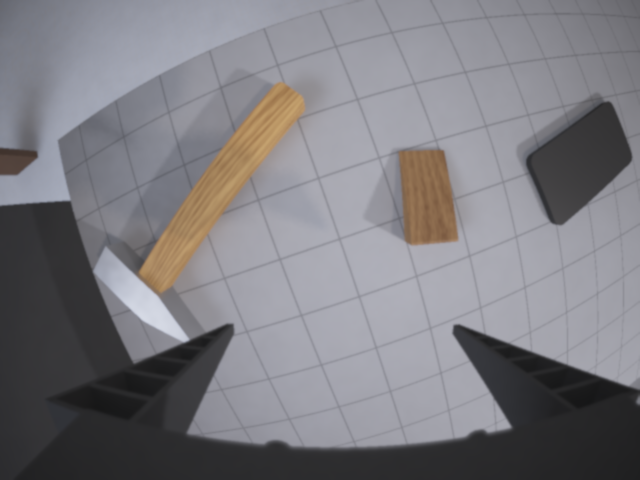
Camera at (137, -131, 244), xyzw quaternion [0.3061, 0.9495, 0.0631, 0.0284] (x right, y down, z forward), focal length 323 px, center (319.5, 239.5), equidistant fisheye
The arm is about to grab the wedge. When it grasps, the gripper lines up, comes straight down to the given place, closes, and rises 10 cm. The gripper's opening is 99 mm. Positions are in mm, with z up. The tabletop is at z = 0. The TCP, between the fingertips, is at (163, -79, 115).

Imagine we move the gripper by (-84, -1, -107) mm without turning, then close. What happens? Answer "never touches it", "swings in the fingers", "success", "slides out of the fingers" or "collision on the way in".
success

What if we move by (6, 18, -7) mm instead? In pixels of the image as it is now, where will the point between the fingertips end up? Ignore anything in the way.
(355, 359)

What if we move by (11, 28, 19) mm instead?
(362, 410)
